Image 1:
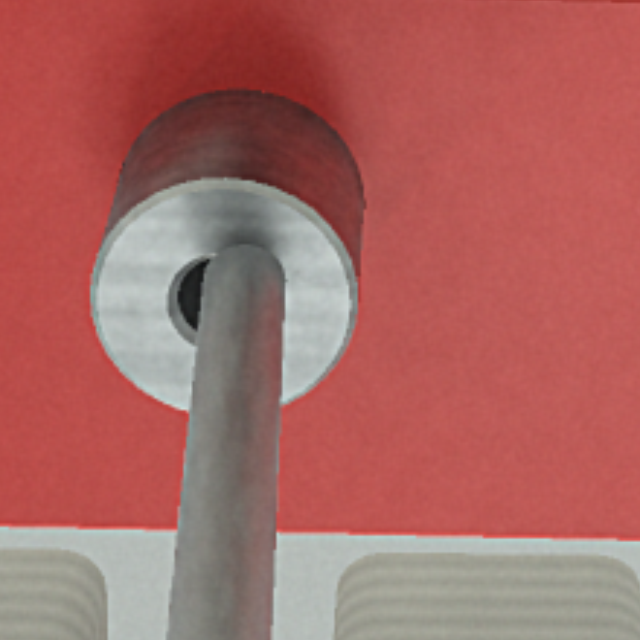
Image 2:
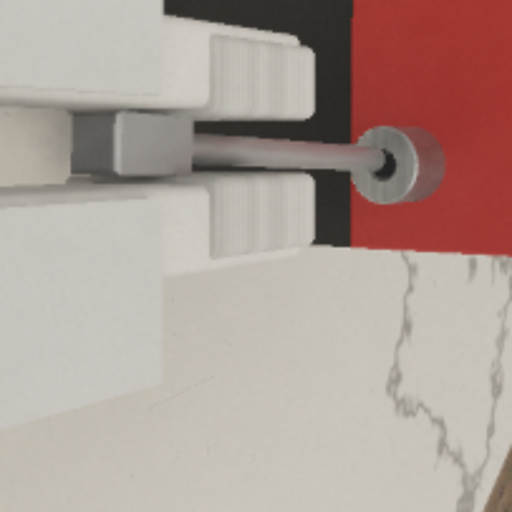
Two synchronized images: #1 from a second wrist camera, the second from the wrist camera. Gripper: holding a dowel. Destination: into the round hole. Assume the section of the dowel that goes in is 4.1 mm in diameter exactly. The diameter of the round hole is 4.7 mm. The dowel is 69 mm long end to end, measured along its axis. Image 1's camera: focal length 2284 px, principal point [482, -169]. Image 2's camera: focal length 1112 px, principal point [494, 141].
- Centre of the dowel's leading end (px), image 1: [244, 280]
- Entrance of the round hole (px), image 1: [223, 303]
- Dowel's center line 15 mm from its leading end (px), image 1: [231, 458]
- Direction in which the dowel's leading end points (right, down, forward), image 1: [-0.06, -0.33, 0.94]
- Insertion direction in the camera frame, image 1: [-0.02, -0.30, 0.95]
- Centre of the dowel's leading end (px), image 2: [374, 159]
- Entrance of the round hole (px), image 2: [382, 165]
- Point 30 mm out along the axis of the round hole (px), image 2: [283, 168]
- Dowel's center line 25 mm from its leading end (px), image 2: [297, 154]
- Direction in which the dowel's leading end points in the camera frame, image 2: [0.37, 0.04, 0.93]
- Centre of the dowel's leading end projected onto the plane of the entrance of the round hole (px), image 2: [374, 159]
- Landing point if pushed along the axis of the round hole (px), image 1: [244, 278]

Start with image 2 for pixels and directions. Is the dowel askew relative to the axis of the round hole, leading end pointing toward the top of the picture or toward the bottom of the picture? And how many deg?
2.1 degrees down

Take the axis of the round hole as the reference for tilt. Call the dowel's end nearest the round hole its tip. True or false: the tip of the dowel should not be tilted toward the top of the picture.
False

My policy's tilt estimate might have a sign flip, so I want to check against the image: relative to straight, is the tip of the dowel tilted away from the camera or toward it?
The tip is tilted away from the camera.

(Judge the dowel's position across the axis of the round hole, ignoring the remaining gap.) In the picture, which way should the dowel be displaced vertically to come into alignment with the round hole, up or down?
Down

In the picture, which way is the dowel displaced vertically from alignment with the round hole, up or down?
Up

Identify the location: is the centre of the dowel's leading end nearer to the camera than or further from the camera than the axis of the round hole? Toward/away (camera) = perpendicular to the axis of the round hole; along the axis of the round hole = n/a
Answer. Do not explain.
Further

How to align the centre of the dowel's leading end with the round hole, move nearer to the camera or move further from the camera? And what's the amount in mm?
1.4 mm nearer

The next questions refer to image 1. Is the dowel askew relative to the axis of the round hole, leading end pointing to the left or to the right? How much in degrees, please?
2.4 degrees left

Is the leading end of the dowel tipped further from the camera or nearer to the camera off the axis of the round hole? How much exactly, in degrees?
1.3 degrees nearer

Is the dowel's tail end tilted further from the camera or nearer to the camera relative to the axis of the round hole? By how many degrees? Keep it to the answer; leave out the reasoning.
1.3 degrees further
